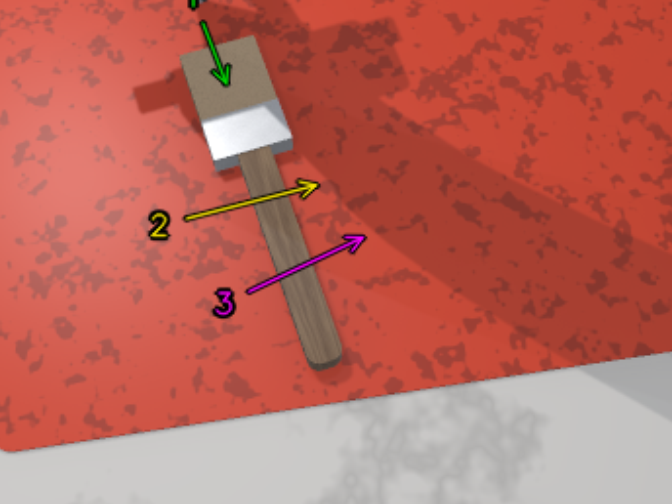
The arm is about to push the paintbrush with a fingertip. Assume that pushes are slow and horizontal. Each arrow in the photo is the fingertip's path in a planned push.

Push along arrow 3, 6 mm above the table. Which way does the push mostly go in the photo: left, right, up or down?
right

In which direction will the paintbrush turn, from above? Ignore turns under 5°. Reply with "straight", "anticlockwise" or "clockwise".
anticlockwise
